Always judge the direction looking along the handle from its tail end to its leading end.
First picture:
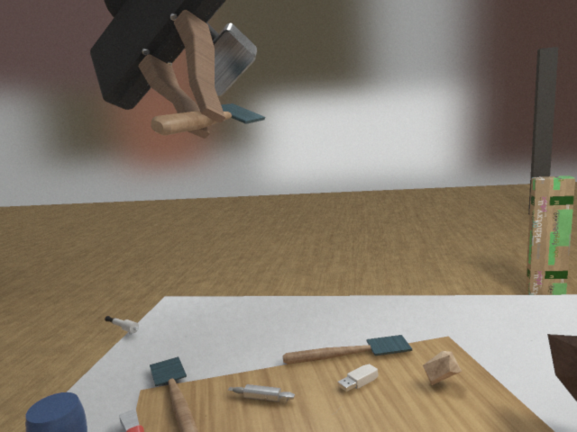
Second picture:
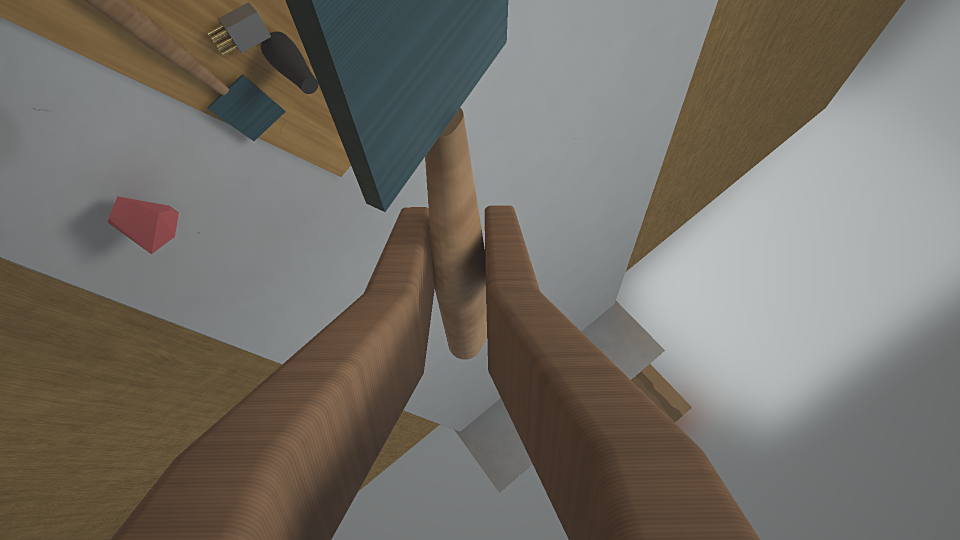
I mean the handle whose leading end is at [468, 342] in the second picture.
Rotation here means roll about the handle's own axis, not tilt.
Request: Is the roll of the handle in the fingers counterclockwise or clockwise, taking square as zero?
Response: Clockwise

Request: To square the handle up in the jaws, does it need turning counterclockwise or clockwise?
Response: Counterclockwise
